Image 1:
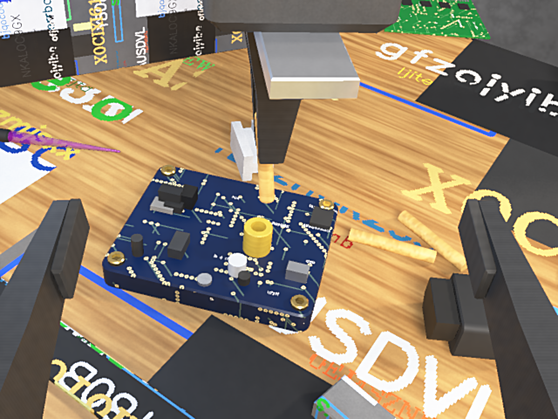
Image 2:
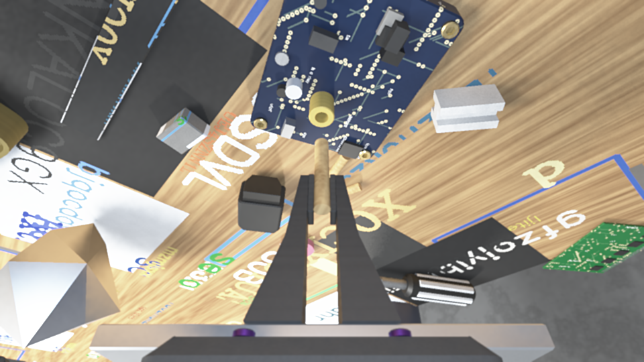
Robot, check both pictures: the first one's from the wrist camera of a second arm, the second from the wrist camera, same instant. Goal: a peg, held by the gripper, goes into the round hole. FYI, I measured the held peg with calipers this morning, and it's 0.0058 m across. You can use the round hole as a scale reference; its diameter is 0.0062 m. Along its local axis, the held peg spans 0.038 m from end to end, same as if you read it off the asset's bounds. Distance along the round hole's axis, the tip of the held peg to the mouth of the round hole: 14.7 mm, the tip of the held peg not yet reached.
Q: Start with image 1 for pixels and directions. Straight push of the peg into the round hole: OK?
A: Not yet. Swing the peg's tail end 6 deg right, pivoting on its tip. Move the peg 2.2 mm left and 0.6 mm toward the camera. Then slide it straight in.

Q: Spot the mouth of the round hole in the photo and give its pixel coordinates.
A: (258, 226)

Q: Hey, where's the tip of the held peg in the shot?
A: (267, 198)

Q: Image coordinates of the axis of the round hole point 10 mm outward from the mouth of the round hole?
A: (260, 207)

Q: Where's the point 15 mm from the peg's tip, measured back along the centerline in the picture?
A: (265, 167)

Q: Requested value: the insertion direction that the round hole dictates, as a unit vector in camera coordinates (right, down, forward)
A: [-0.08, 0.74, 0.67]

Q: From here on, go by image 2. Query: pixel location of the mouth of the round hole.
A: (321, 117)

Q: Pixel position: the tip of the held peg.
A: (321, 143)

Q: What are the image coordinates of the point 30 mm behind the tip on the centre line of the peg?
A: (322, 193)

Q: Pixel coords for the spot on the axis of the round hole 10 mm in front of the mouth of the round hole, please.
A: (321, 132)

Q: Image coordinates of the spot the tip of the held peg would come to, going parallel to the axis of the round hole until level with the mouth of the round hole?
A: (322, 121)

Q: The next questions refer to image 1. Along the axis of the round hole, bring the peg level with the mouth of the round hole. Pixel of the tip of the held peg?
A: (264, 225)

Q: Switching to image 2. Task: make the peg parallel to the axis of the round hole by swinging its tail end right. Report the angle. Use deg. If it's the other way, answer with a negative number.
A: -1
